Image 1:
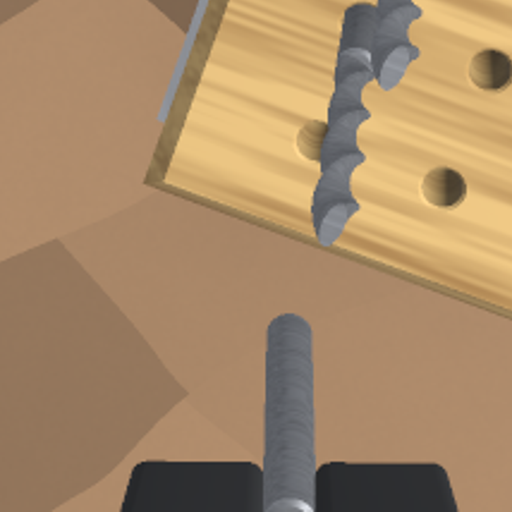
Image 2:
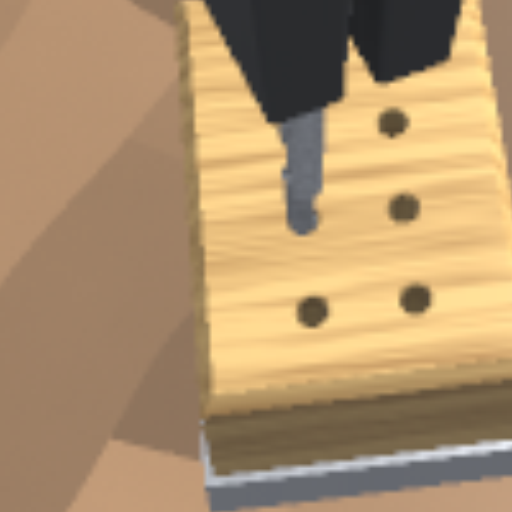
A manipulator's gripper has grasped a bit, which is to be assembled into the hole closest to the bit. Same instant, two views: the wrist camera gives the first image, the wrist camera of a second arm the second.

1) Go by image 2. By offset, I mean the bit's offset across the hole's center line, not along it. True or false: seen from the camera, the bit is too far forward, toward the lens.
True
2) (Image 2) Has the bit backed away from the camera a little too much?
No
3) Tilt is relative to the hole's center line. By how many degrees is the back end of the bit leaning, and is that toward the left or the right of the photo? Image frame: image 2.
5°, toward the right.
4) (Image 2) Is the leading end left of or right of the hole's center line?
Right
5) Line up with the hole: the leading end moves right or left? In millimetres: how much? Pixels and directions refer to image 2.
Left, 1 mm
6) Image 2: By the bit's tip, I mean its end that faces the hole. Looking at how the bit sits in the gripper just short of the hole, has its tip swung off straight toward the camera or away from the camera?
Its tip has swung 2° toward the camera.
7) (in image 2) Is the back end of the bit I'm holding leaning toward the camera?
No.
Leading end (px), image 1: (289, 332)
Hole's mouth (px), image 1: (316, 142)
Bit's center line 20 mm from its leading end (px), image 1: (289, 481)
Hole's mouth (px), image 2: (311, 311)
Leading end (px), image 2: (305, 189)
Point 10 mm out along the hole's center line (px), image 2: (306, 270)
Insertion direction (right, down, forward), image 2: [0.00, 0.61, 0.79]
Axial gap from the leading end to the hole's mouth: 31 mm
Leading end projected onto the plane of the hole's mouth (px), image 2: (320, 325)
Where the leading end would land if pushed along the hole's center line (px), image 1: (318, 164)
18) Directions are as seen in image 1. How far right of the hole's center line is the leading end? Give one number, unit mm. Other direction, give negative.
0
